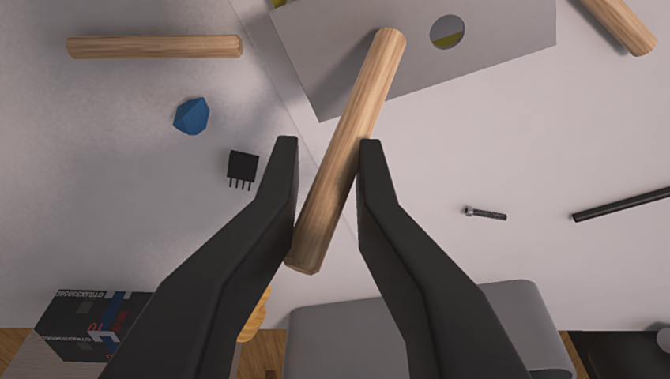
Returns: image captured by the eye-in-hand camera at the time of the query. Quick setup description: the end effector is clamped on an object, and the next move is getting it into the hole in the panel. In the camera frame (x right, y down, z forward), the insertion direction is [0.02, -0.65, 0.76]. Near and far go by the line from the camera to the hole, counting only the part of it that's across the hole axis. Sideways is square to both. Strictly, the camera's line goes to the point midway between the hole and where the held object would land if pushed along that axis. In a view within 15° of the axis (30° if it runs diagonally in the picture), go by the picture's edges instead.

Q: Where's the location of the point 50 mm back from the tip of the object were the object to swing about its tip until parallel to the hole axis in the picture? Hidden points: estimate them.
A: [418, 129]
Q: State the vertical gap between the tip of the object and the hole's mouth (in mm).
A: 4.0 mm
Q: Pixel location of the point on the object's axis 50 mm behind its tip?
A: [332, 184]
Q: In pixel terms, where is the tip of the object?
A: [391, 37]
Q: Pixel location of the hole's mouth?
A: [447, 32]
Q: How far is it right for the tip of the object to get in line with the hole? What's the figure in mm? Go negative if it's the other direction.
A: +14.6
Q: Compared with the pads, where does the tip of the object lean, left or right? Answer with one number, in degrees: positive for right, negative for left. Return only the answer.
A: +19
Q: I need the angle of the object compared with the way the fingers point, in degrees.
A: 33 degrees
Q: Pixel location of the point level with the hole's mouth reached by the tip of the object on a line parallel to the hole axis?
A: [390, 32]
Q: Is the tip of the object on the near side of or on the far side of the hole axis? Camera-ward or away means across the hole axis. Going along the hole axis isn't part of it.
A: Near side
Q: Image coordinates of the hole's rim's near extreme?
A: [440, 17]
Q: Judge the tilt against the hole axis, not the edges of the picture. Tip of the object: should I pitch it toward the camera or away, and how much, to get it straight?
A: Away, 13°
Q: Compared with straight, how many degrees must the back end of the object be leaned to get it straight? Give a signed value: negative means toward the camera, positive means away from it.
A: -13°
